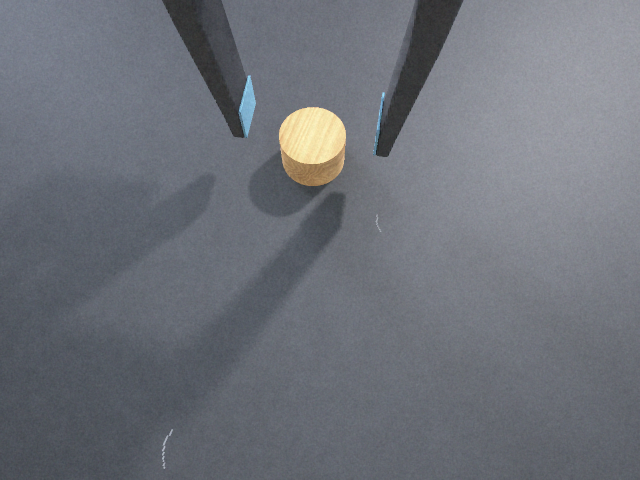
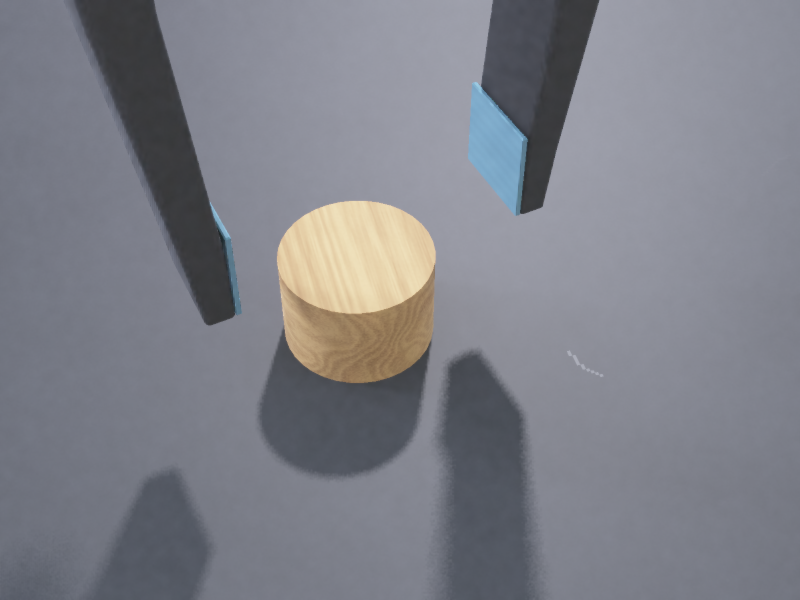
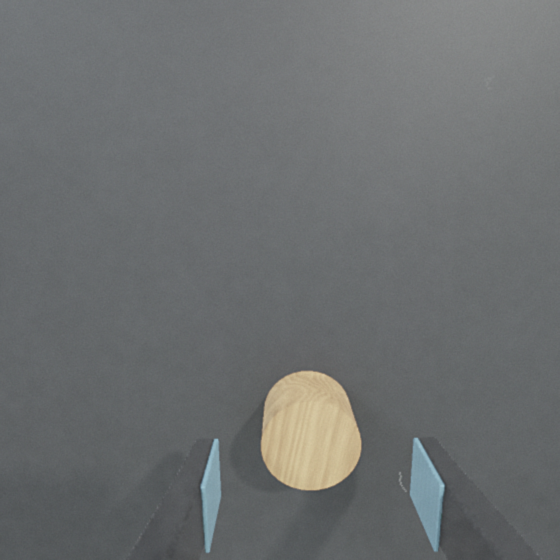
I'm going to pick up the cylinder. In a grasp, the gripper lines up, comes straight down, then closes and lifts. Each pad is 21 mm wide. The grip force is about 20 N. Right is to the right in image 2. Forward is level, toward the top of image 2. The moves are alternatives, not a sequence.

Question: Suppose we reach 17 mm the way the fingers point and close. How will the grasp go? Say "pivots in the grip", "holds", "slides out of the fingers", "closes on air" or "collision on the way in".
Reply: holds

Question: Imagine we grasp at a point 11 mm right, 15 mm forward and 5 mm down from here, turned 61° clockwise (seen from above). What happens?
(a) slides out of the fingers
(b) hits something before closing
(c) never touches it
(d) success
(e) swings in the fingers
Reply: c

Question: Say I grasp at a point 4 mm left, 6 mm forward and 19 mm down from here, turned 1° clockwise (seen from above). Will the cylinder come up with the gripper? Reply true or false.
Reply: true

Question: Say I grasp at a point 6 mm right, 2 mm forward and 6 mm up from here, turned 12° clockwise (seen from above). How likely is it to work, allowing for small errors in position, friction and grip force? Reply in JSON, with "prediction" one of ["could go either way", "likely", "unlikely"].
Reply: {"prediction": "unlikely"}

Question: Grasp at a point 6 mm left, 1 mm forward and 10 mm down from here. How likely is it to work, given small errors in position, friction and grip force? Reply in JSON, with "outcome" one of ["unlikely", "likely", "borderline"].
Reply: {"outcome": "borderline"}

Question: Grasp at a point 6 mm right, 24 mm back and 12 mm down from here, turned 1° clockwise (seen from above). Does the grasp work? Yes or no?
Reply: No
